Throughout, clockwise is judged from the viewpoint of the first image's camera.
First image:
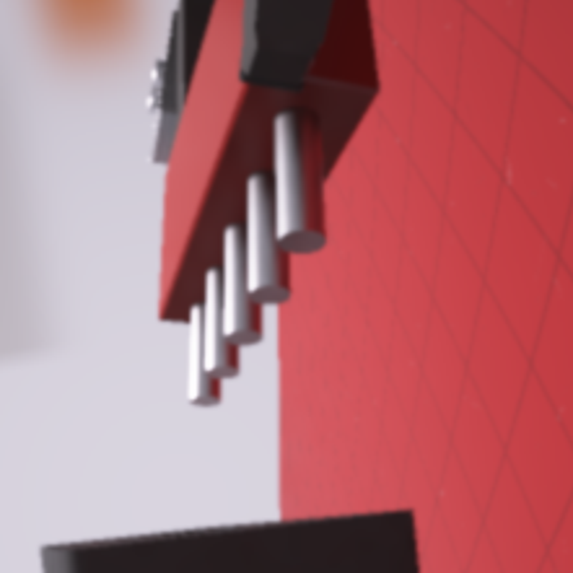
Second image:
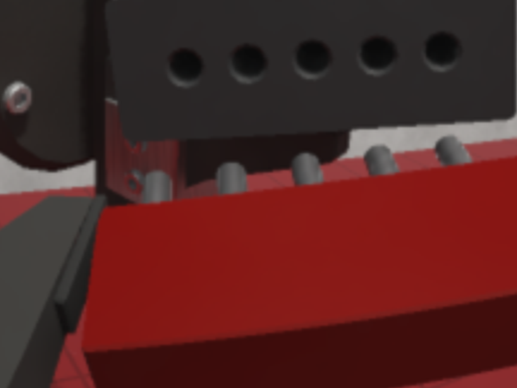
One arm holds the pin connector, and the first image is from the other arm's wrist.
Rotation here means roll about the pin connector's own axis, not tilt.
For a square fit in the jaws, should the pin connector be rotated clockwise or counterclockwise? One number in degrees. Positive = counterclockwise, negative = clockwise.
3.4
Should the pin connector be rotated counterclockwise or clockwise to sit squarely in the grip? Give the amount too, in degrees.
3.4° counterclockwise
